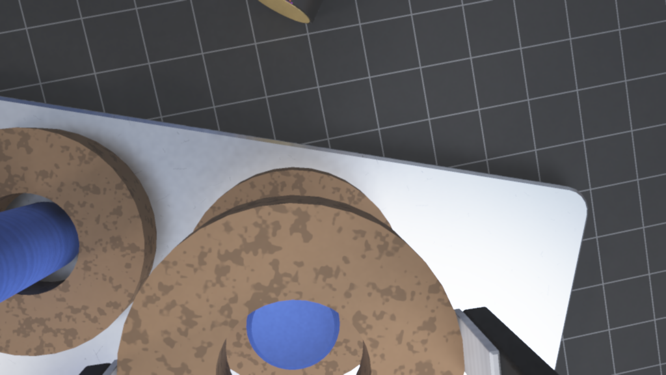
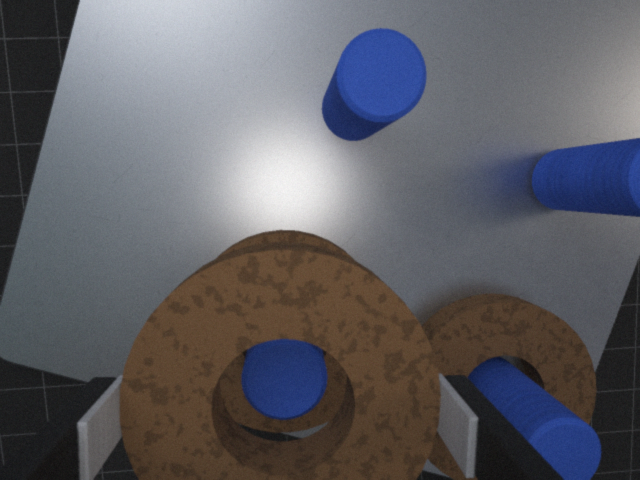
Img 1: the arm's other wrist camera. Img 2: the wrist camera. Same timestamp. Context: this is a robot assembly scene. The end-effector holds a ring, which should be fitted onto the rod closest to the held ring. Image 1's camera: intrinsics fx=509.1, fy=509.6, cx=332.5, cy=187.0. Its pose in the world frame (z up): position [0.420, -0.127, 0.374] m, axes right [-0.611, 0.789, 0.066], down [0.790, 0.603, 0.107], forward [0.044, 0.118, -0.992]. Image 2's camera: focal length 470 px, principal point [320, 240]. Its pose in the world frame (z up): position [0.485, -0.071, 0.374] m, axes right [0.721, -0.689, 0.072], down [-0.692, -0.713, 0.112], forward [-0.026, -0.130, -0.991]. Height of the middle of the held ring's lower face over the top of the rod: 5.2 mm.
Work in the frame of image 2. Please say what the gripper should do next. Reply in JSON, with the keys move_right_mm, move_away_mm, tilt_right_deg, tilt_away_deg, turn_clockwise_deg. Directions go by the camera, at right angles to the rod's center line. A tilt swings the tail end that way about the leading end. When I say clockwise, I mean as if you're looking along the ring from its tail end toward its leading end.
{"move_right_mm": 0.1, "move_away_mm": 2.1, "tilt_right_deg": 0, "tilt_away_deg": 0, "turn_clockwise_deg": 0}
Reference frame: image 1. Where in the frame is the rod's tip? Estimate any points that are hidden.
[293, 327]
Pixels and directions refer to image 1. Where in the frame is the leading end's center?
[295, 346]
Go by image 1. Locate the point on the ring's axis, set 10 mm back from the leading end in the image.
[294, 369]
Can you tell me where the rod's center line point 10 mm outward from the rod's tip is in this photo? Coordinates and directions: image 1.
[292, 347]
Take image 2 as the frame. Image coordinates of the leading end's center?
[284, 381]
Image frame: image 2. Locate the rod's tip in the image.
[284, 381]
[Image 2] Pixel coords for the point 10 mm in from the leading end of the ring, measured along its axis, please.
[284, 402]
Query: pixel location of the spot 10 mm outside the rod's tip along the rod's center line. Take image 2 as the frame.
[284, 400]
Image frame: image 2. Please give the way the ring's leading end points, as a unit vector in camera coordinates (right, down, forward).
[-0.08, -0.12, 0.99]
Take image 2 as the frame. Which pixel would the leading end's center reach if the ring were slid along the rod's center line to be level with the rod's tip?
[284, 372]
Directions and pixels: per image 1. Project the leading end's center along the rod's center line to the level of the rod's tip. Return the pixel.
[295, 336]
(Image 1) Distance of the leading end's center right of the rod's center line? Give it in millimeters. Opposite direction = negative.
0.5
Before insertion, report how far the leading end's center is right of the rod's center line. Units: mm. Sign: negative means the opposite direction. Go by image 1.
0.5
